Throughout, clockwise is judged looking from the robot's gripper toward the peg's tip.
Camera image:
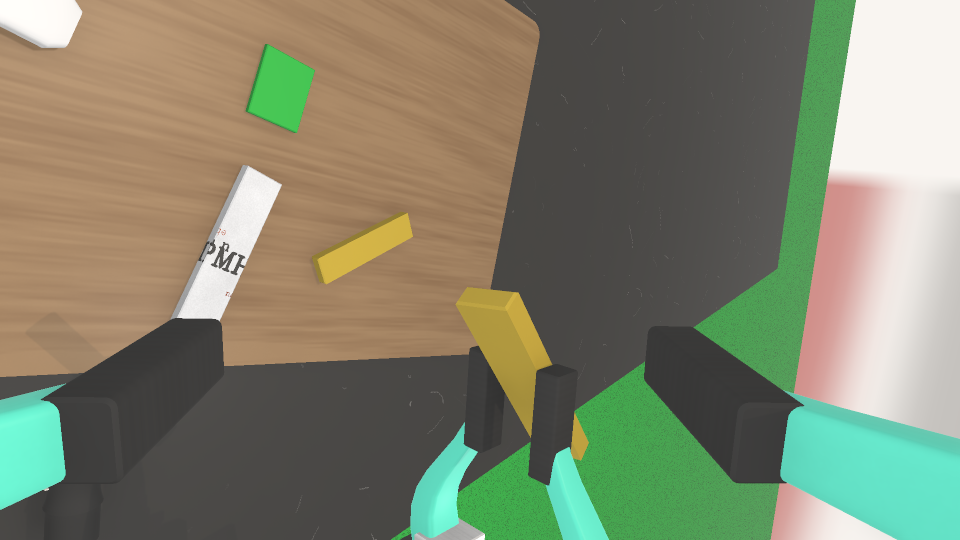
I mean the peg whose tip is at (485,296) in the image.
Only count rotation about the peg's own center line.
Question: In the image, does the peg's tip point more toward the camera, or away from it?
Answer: Toward
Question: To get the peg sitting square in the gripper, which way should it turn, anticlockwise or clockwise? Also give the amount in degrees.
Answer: Anticlockwise, 7.3°
